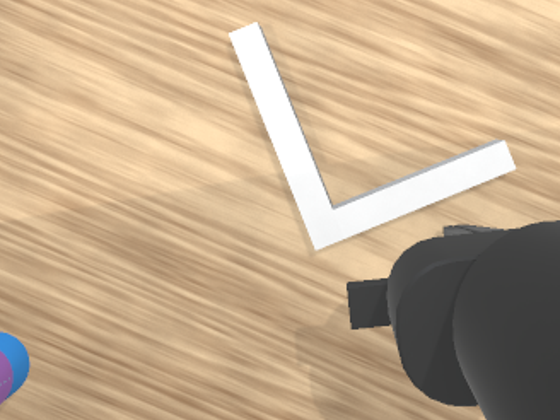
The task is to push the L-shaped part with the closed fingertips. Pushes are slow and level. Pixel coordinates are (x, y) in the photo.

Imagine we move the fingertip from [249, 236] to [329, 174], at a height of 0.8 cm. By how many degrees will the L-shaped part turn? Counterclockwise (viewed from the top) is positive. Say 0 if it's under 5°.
0
